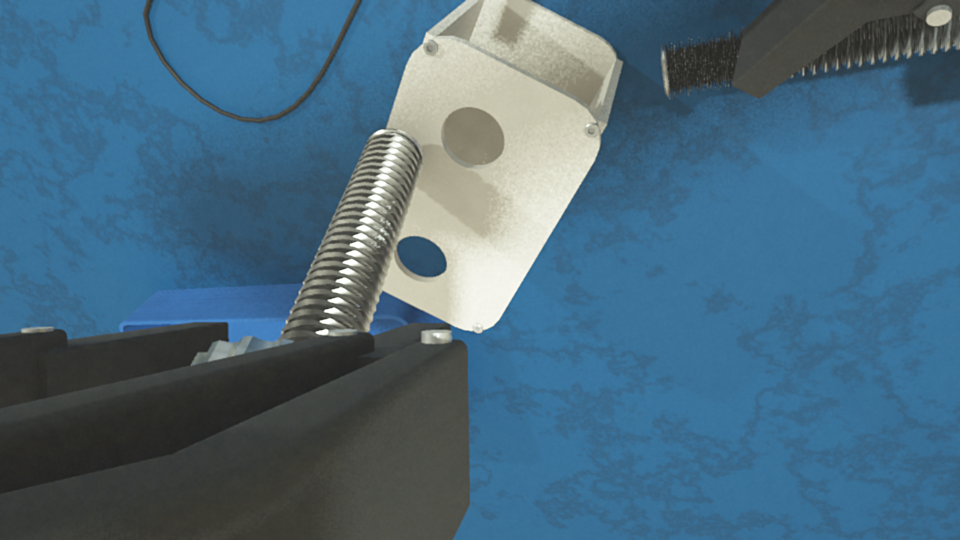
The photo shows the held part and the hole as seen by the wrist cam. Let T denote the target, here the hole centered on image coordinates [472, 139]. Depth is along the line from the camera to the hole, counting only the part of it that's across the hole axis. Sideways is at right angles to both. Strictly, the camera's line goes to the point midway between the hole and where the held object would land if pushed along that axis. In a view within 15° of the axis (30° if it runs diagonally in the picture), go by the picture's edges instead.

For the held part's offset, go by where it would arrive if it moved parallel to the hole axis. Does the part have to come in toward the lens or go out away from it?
in
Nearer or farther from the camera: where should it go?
nearer
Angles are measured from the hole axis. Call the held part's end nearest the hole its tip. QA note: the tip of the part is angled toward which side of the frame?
Left
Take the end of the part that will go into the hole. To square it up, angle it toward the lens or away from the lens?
Away from the lens
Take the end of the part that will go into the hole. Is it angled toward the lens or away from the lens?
Toward the lens
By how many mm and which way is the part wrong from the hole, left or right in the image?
16.8 mm left
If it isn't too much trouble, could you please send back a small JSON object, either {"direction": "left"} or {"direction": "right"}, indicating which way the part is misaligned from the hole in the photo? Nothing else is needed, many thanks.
{"direction": "left"}
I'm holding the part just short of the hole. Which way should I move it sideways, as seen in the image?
Right.
